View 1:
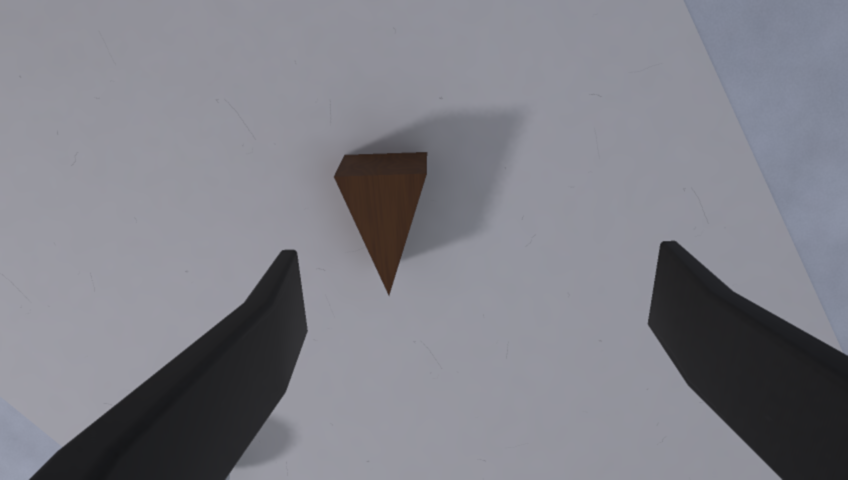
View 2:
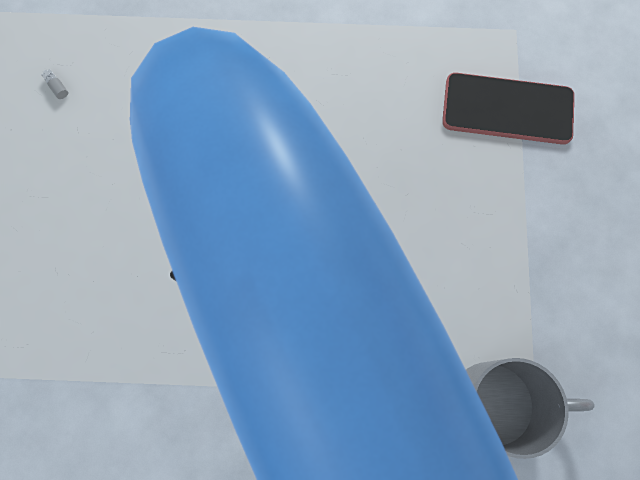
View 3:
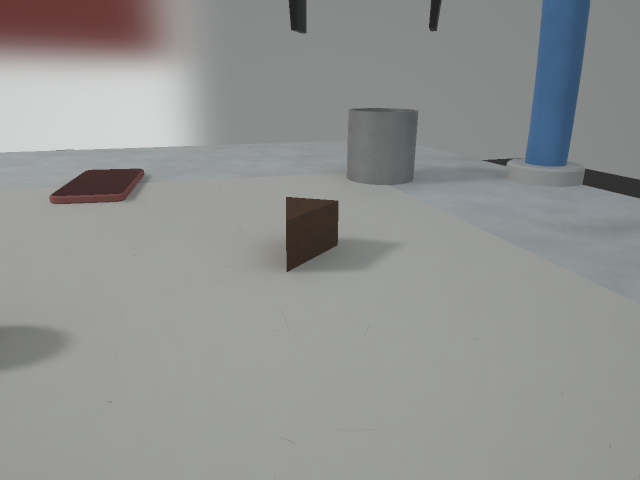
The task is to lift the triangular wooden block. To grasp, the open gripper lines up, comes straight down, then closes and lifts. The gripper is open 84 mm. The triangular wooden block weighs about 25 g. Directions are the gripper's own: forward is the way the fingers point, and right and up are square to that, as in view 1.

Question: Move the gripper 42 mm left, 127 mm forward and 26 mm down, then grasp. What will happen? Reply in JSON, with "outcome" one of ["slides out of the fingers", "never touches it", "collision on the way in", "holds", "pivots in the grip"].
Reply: {"outcome": "holds"}

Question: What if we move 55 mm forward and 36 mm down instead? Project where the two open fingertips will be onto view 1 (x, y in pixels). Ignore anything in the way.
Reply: (345, 304) and (583, 299)

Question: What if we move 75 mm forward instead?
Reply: (344, 189) and (577, 183)

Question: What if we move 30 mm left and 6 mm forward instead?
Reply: (188, 283) and (522, 275)
